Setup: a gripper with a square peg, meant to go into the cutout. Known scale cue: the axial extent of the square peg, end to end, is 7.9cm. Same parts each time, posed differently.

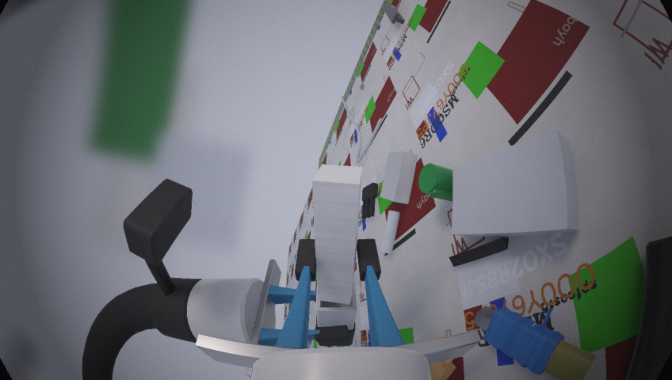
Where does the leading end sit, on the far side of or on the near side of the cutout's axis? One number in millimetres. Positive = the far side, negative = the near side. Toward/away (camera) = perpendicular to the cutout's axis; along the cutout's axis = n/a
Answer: -3.7
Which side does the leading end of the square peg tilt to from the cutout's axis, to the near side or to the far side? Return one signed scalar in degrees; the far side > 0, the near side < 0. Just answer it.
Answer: -4
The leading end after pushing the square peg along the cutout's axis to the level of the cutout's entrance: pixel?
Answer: (336, 298)
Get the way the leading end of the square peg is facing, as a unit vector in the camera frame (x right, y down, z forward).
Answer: [-0.01, 0.90, 0.44]

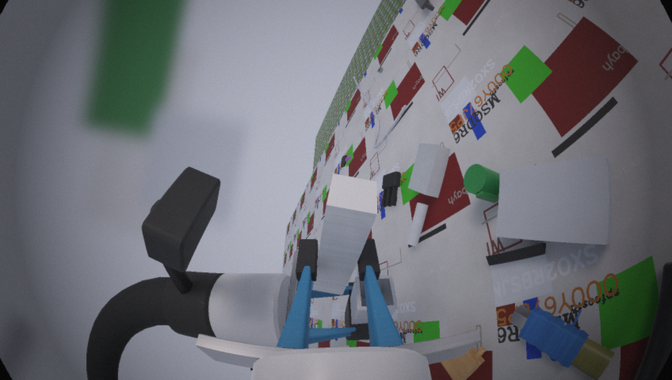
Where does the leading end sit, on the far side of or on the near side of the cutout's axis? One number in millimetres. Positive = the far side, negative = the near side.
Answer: 0.3
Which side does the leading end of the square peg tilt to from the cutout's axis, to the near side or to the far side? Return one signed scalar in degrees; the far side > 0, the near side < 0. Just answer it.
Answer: 4
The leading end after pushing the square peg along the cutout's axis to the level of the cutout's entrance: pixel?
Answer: (329, 281)
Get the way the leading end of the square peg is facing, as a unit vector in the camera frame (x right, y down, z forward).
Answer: [-0.14, 0.74, 0.65]

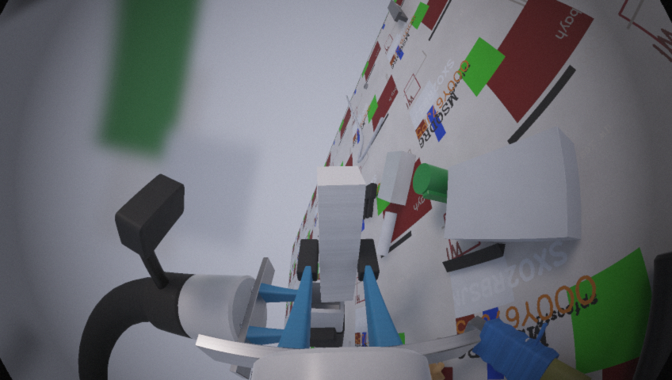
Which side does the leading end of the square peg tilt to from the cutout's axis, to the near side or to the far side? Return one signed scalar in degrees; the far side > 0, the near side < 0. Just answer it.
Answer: -3
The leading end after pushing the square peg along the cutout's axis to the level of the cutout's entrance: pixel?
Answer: (335, 295)
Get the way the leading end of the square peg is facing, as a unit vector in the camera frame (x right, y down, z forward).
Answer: [-0.02, 0.89, 0.46]

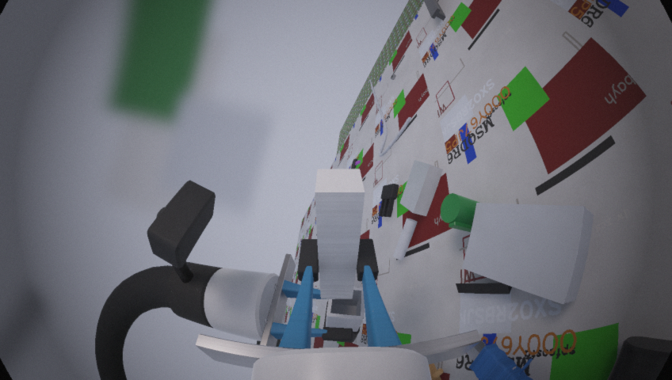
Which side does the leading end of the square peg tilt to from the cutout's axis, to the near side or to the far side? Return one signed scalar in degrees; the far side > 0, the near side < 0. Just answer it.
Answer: -5
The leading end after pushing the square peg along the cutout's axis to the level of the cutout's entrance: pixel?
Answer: (334, 300)
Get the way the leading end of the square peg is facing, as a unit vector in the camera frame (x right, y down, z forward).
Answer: [-0.01, 0.85, 0.53]

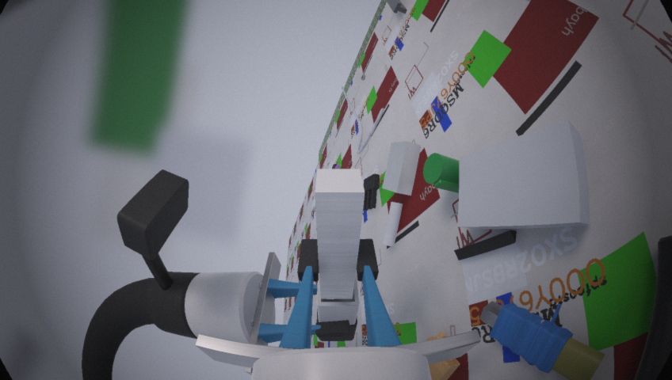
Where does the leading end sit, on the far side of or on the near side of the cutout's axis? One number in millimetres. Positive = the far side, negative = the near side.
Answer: 0.0
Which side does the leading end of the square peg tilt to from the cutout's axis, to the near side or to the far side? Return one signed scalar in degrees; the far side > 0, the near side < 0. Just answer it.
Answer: 0
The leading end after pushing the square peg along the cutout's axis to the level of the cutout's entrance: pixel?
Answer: (336, 288)
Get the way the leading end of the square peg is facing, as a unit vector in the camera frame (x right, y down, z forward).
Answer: [-0.01, 0.85, 0.53]

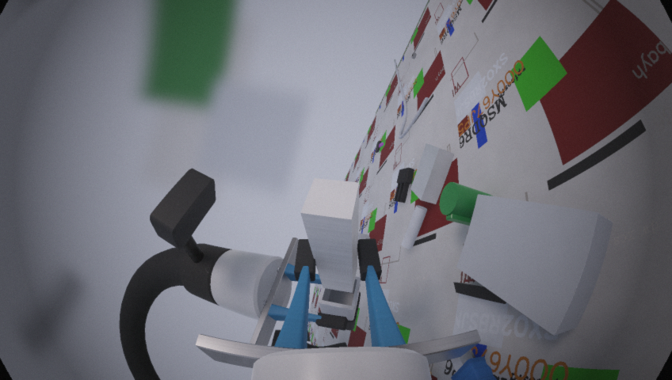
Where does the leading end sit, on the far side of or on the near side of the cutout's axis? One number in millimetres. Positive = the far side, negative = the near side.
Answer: 2.8
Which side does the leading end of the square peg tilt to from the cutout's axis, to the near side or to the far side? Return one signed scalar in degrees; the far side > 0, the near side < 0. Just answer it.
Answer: 3
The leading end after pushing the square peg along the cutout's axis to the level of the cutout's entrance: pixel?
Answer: (341, 286)
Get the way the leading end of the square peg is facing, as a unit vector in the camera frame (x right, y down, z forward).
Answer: [0.07, 0.71, 0.70]

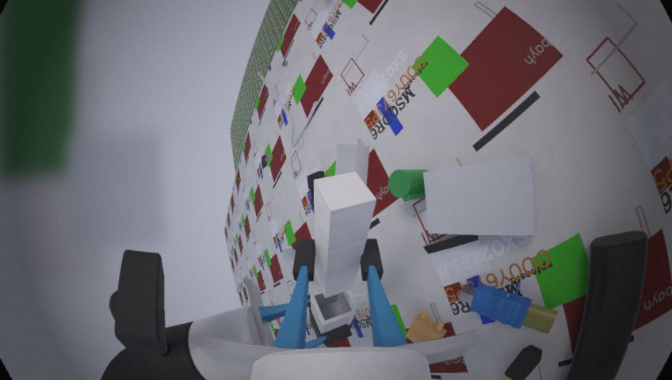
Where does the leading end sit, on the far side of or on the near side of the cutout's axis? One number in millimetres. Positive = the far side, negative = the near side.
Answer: 6.7
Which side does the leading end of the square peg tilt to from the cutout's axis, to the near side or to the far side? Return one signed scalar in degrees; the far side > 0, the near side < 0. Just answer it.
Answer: 0
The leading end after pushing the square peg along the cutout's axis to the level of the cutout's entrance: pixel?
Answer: (331, 294)
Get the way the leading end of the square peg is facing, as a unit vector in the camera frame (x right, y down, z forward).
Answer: [-0.06, 0.77, 0.64]

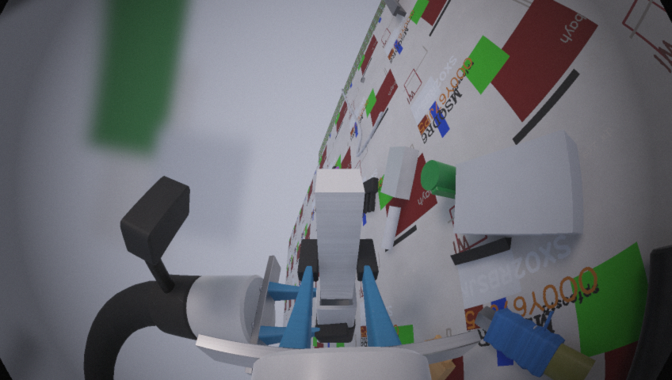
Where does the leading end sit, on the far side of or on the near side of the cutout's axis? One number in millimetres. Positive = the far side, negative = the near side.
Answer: 0.0
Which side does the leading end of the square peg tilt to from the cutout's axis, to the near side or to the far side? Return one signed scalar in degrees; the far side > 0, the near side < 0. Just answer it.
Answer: 0
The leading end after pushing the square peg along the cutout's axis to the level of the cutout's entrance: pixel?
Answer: (336, 292)
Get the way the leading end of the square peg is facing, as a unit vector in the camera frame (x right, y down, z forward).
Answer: [-0.01, 0.85, 0.53]
